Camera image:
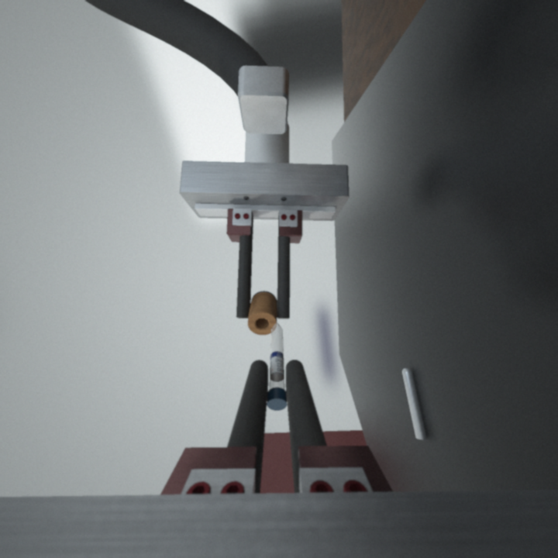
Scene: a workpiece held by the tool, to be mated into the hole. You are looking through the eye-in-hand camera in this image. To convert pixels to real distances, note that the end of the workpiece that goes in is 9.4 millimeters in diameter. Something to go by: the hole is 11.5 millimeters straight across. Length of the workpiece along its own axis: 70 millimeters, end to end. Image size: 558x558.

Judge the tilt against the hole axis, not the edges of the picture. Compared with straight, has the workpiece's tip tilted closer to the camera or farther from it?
Closer to the camera.
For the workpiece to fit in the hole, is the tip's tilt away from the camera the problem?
No
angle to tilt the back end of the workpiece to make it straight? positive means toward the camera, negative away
+2°
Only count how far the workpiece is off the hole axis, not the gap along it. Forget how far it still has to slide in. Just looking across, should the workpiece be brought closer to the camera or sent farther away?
farther away
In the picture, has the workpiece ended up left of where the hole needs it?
No
